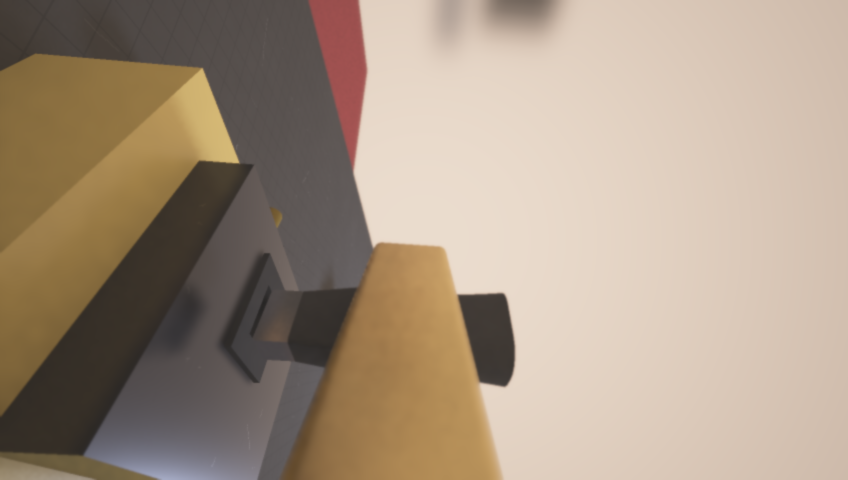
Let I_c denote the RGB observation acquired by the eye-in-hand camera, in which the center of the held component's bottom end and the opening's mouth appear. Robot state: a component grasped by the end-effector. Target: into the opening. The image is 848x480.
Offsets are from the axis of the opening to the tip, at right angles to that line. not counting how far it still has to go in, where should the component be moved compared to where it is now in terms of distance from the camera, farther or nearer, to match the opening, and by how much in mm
farther, 16.5 mm
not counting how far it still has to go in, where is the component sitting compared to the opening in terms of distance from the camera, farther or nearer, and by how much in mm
nearer, 16.5 mm
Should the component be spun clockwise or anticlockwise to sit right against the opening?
anticlockwise
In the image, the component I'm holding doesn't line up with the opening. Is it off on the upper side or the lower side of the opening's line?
lower
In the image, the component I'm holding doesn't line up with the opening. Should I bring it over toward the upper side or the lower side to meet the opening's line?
upper
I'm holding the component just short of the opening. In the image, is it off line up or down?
down
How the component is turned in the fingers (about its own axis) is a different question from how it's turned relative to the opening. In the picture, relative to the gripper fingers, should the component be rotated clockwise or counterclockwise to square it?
It should be rotated clockwise.
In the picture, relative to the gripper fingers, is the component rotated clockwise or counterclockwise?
It's rotated counterclockwise.
